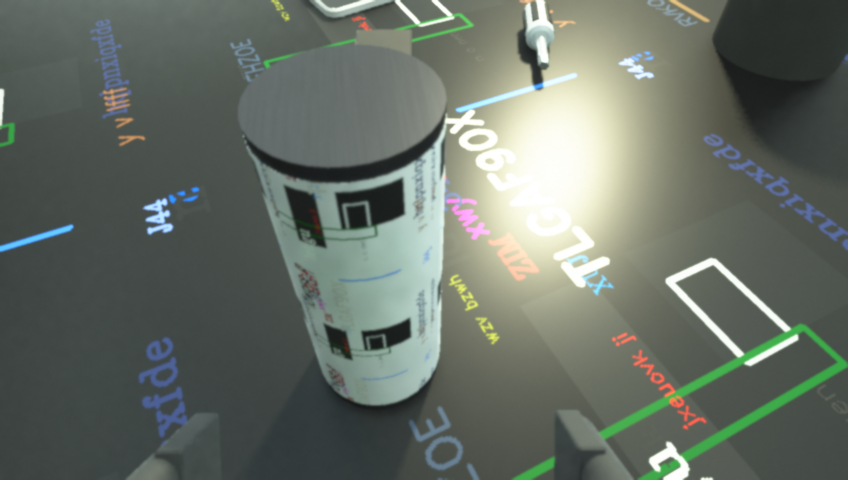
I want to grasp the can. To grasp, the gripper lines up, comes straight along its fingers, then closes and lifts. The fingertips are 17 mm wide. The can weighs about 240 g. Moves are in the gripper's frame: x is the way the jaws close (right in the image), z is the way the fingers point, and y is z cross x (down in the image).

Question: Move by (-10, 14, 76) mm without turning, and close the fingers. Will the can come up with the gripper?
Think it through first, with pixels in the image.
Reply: Open fingertips: (271, 393) and (482, 391)
Their height above the table: 14 mm
Way in: clear.
The fingers overlap it by 10 mm from their tips.
They meet a corner or a slope.
That's too steep for friction to hold.
Answer: No.

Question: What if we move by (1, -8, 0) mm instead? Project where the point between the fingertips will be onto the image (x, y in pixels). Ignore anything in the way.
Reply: (390, 417)
